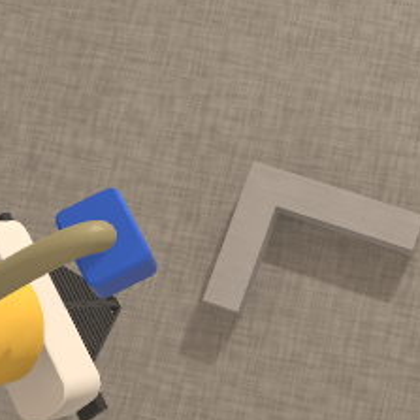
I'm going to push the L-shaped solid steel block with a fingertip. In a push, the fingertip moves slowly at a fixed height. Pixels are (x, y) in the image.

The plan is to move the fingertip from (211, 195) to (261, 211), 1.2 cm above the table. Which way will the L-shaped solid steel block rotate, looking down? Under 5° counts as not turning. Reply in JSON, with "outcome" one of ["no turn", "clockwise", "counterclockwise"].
{"outcome": "no turn"}
